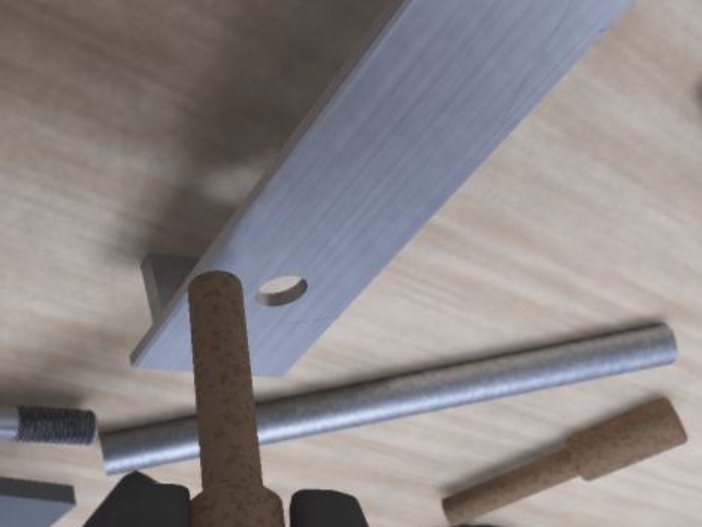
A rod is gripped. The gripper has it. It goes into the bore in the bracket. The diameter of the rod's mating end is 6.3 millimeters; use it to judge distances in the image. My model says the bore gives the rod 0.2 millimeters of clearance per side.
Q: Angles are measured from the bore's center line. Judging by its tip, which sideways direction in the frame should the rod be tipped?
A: Left
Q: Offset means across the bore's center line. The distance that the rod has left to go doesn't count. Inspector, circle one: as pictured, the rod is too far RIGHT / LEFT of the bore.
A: Left
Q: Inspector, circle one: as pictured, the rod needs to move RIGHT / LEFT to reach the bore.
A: Right
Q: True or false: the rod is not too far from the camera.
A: True
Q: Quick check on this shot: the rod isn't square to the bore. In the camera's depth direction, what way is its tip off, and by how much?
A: Away from the camera, 7°
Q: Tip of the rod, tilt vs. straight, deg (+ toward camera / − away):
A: -7°
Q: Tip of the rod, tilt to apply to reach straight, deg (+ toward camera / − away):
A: 7°
